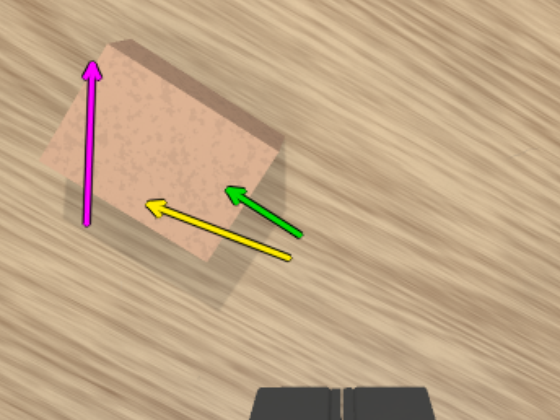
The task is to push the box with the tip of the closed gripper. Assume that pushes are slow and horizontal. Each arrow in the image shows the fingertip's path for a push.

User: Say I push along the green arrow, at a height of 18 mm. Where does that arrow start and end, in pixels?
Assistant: From (299, 235) to (229, 189)

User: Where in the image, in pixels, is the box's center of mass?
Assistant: (168, 147)

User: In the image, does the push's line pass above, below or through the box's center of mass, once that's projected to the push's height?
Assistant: Through it

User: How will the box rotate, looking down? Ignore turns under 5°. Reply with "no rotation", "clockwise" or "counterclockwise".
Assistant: no rotation
